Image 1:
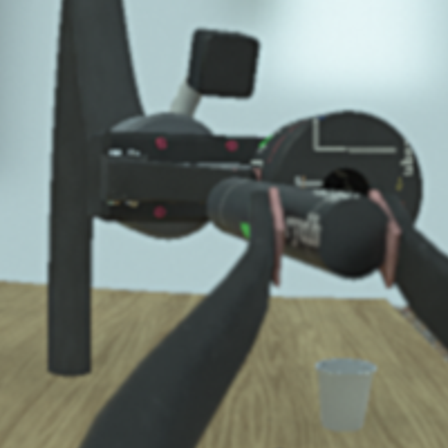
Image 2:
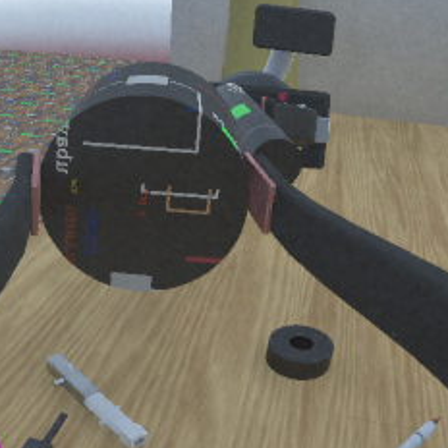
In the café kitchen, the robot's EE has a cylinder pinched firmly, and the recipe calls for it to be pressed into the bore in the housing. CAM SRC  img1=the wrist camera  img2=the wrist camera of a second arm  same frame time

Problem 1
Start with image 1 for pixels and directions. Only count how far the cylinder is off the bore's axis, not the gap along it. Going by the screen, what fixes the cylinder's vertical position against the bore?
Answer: Bring it higher

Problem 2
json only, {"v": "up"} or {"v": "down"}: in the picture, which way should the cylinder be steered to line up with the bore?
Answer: {"v": "up"}

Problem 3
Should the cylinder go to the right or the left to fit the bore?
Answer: It should go to the right.

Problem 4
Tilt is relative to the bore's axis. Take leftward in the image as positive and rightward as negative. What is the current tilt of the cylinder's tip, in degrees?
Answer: 8°
